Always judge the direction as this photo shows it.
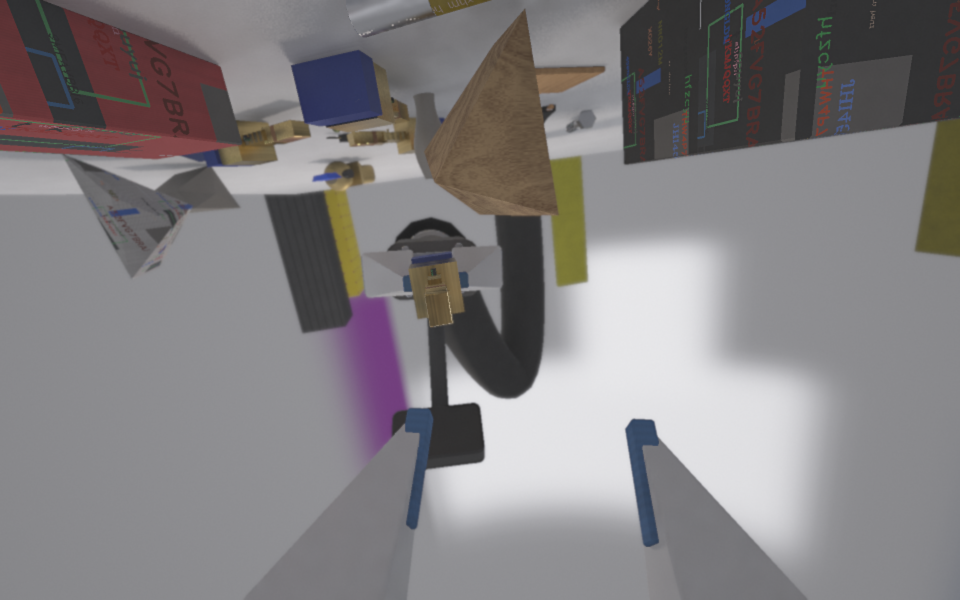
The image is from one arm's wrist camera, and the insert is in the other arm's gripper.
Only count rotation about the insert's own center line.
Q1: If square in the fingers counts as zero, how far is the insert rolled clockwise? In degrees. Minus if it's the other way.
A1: -5.6
